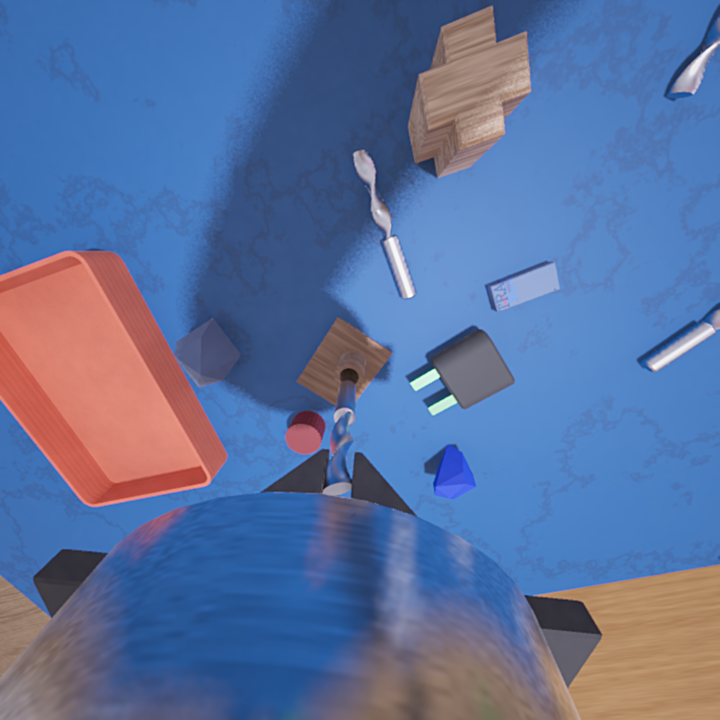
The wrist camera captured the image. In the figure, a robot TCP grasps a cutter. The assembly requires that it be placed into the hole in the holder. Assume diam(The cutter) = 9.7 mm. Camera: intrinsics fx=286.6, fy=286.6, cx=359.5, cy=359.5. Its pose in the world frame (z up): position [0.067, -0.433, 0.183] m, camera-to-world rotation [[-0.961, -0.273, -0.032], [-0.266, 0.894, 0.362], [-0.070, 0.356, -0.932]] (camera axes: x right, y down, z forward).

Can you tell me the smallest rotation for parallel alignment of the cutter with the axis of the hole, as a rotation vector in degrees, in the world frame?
[-4, 3, 0]
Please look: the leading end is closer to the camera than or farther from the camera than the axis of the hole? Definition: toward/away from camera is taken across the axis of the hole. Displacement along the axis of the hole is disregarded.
farther
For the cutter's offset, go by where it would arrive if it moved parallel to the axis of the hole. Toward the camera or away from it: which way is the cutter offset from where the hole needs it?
Away
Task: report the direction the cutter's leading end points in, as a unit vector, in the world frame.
[0.06, 0.07, -1.00]
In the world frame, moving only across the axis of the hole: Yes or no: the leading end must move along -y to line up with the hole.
yes
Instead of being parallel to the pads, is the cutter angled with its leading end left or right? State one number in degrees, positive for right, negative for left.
-2
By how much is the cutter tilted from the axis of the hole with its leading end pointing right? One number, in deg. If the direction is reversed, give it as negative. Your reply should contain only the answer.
-3
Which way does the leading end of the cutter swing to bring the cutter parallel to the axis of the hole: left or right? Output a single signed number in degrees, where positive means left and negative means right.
-3
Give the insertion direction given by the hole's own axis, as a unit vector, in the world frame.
[0.00, 0.00, -1.00]
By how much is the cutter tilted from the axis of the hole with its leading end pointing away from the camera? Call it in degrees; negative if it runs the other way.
4
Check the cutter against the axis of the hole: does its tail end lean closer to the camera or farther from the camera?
closer
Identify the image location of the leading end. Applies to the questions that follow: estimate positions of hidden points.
[347, 387]
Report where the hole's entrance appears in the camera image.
[349, 377]
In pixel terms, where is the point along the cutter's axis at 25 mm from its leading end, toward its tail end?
[345, 407]
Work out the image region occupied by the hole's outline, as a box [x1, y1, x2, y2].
[339, 368, 358, 386]
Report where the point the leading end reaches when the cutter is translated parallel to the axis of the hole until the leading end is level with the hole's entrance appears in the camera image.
[348, 382]
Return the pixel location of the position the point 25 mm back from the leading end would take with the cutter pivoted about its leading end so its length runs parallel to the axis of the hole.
[341, 410]
